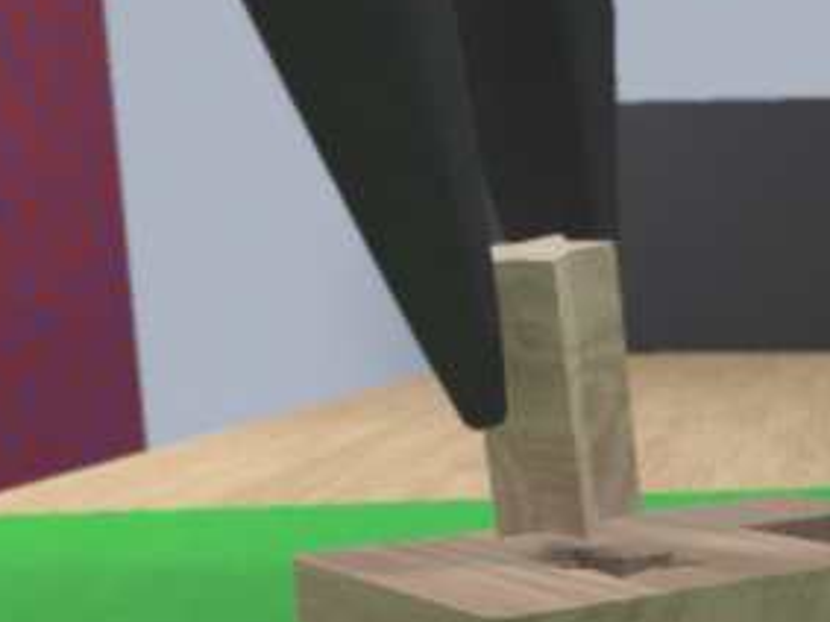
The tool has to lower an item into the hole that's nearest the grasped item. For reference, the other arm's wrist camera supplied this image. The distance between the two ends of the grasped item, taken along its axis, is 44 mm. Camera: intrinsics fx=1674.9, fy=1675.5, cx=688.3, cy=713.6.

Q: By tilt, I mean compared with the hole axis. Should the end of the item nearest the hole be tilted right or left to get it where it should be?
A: left
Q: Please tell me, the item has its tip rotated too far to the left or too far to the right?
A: Too far to the right.
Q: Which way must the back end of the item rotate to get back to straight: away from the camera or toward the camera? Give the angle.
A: Away from the camera, 10°
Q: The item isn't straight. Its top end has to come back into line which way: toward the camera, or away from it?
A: away
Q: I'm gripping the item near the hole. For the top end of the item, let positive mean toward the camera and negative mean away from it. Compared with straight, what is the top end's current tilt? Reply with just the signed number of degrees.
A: 10
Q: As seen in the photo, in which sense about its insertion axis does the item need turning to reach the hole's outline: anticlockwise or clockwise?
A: clockwise
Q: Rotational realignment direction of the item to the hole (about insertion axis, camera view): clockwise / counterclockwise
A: clockwise
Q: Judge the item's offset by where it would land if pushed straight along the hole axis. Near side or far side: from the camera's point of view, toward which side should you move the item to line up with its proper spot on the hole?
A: Near side
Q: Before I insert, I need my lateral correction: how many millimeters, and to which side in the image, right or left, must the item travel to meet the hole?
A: 9 mm, right
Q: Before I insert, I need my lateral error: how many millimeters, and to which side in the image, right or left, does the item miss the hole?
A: 9 mm, left
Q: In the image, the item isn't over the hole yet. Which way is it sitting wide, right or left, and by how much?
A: Left, 9 mm
